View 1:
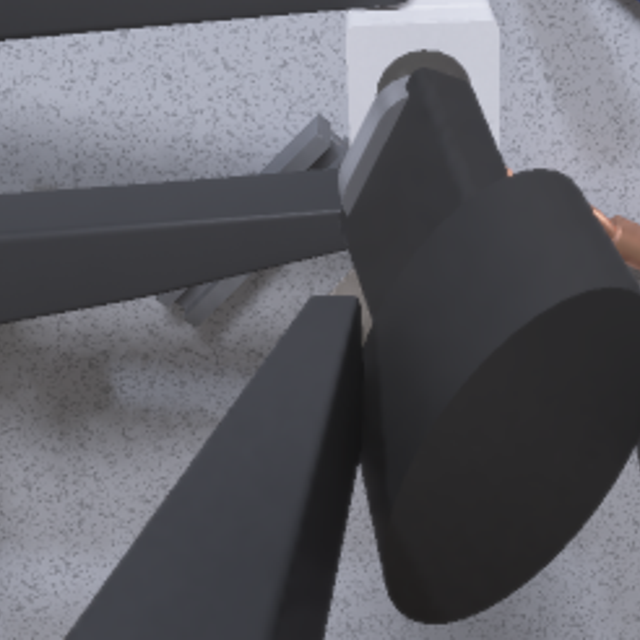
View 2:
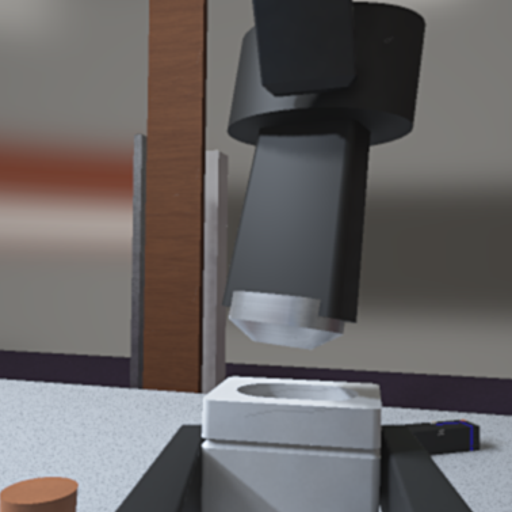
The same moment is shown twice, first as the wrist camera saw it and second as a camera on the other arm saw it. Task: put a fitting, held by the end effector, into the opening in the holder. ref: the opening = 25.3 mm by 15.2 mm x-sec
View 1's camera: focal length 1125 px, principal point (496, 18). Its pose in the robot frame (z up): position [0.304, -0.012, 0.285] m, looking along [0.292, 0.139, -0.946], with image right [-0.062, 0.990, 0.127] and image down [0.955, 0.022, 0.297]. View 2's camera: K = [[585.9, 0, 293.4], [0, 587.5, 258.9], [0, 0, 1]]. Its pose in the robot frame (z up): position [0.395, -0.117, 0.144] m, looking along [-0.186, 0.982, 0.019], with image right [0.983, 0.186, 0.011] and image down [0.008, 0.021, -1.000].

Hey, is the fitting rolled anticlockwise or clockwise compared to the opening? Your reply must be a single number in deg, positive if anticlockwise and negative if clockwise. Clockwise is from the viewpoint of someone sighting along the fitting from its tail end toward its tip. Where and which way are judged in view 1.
-26
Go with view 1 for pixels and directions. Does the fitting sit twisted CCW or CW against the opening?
It sits twisted 26° CW.
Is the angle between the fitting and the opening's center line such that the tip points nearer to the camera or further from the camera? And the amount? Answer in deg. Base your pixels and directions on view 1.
Nearer, 7 degrees
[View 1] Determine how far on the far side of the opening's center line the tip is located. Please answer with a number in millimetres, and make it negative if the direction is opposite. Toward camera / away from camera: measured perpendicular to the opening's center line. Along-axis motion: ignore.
-3
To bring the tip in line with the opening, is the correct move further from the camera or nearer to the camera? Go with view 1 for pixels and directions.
Further
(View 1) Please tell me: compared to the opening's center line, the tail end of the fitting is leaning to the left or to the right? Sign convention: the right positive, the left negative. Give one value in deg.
7
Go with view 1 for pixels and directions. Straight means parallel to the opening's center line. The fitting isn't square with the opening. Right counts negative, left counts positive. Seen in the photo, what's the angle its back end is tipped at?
-7°
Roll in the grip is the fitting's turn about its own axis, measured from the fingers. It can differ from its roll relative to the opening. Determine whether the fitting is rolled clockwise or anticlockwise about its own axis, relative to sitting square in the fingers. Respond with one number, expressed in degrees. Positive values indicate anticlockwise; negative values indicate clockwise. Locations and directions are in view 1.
-28
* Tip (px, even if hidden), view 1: (397, 135)
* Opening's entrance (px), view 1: (425, 123)
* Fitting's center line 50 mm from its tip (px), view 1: (480, 355)
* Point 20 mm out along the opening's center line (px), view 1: (434, 179)
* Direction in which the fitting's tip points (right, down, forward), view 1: [-0.26, -0.40, 0.88]
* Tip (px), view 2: (282, 345)
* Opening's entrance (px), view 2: (297, 391)
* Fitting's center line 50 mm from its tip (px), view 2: (316, 108)
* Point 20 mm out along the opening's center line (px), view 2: (299, 294)
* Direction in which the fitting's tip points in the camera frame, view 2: [-0.14, 0.98, -0.14]
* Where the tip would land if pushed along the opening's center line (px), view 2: (280, 395)
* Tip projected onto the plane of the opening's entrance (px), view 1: (394, 109)
